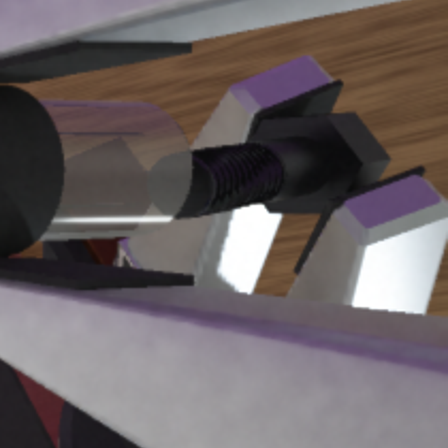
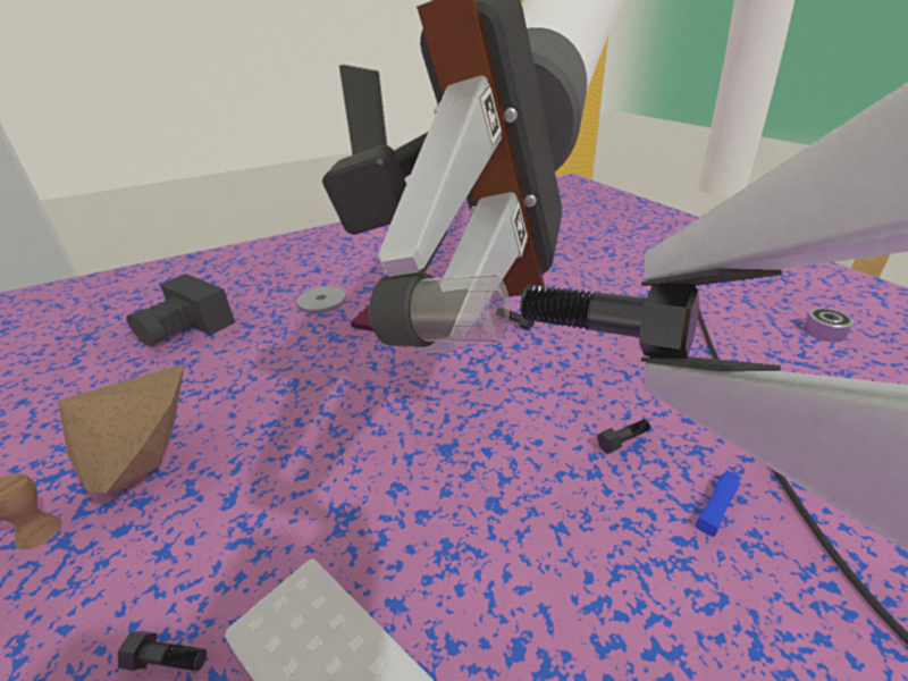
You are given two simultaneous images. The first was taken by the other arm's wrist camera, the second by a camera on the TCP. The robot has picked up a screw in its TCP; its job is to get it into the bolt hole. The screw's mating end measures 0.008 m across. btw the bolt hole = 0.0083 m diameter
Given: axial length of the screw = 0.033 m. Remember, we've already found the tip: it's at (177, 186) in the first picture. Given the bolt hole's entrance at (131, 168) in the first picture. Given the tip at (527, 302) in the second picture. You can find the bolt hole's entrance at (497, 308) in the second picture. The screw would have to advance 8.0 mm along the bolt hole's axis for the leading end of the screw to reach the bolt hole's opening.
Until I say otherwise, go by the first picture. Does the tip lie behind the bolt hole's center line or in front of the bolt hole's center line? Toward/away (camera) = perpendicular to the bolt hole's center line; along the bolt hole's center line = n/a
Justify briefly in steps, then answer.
The first picture: tip at (177, 186), bolt hole at (131, 168)
The second picture: tip at (527, 302), bolt hole at (497, 308)
Let g be the gap along the axis, d the offset away from the first picture's camera, and s the offset downward in the first picture
s ≈ 2.1 mm
In the first picture it looks 4.6 mm out along the axis: 0.65 g - 0.76 d + 0.01 s = 4.6
In the second picture it looks 6.5 mm out along the axis: 0.91 g - 0.34 d - 0.24 s = 6.5
Solving: g = 8.0 mm, d = 0.8 mm
Answer: Behind

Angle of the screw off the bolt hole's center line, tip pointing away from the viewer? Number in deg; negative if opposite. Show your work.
Tip at (177, 186)
30 mm back along its center line: (317, 162)
If it were straight, that would be at (351, 182)
The difference has a component of 31.9 px away from the viewer
At about 8.44 px/mm, that's 31.9 / 8.44 = 3.8 mm
Its back end leans asin(3.8 / 30) = 7° that way, so its tip points toward the viewer
Answer: -7

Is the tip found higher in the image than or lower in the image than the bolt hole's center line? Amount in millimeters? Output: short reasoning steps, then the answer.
Tip at (177, 186), bolt hole at (131, 168)
Gap along the axis ≈ 8.0 mm
Pushed straight in, it lands at (126, 187)
Its miss has a component of 18.4 px toward the bottom of the picture
Scale that way ≈ 8.88 px/mm
Offset = 18.4 / 8.88 = 2.1 mm
Answer: 2.1 mm lower
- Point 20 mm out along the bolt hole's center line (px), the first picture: (257, 167)
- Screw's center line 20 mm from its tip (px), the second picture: (622, 315)
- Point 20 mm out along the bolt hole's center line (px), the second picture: (585, 307)
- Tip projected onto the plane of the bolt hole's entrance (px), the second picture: (493, 303)
